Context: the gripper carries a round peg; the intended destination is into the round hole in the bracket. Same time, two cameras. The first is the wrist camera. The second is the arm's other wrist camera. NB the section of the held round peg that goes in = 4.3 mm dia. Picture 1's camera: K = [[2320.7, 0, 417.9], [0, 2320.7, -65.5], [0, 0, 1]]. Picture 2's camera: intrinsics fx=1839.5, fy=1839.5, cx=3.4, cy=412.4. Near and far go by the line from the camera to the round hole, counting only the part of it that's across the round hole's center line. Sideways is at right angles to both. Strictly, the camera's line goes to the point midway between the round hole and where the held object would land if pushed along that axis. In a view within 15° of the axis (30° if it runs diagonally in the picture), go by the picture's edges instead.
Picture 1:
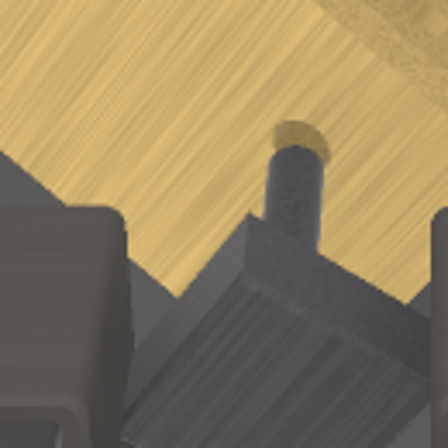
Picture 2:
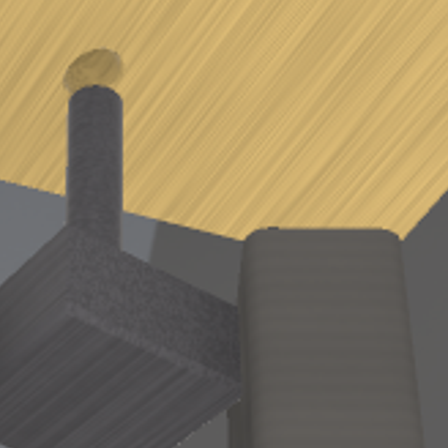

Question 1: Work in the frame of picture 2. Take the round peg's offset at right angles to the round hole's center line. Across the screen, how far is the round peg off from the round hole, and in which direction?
1 mm to the left
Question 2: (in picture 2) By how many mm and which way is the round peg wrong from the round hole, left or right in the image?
1 mm left
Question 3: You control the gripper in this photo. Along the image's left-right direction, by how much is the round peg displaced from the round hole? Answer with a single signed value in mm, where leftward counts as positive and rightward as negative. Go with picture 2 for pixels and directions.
+1 mm
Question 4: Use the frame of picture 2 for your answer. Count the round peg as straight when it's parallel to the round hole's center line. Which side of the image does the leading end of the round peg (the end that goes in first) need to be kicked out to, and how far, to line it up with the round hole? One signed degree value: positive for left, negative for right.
20°
